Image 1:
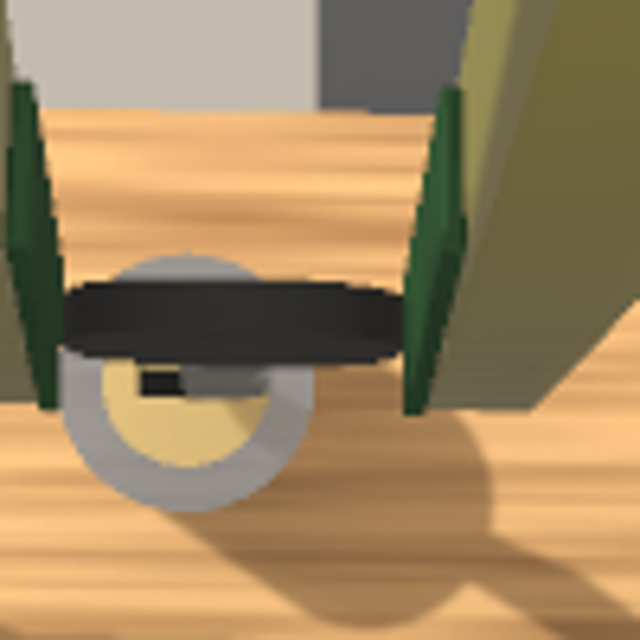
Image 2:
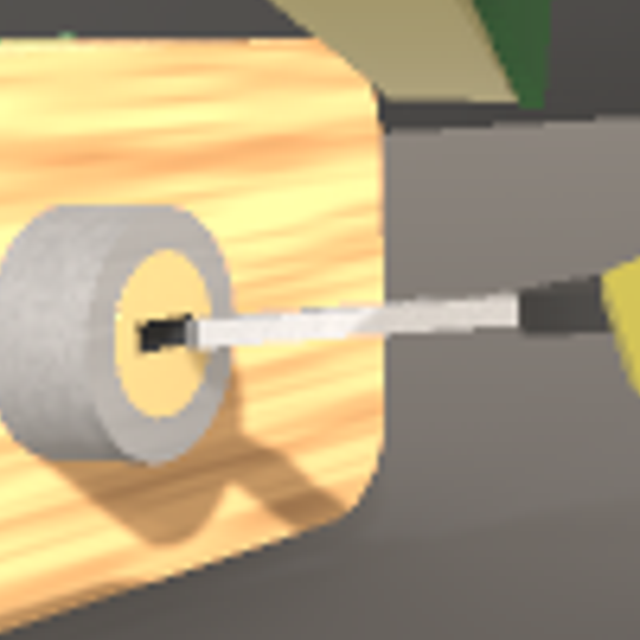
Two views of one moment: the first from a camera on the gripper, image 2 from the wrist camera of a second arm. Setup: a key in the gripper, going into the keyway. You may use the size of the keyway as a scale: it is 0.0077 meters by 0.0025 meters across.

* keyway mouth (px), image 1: (186, 382)
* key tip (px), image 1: (232, 387)
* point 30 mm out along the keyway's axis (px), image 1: (178, 380)
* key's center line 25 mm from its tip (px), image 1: (232, 354)
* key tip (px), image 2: (193, 332)
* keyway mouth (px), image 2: (164, 334)
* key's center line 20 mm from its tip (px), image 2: (407, 315)
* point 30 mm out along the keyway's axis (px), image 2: (495, 342)
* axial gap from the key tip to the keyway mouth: 0.2 mm
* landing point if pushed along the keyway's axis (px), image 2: (190, 332)
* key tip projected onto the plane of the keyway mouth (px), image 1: (232, 387)
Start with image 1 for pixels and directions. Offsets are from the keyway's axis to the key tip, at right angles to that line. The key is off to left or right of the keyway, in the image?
Right
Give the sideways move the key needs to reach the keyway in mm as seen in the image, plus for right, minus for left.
-3.7 mm
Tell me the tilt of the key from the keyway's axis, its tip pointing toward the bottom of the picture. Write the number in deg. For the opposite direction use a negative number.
5.0
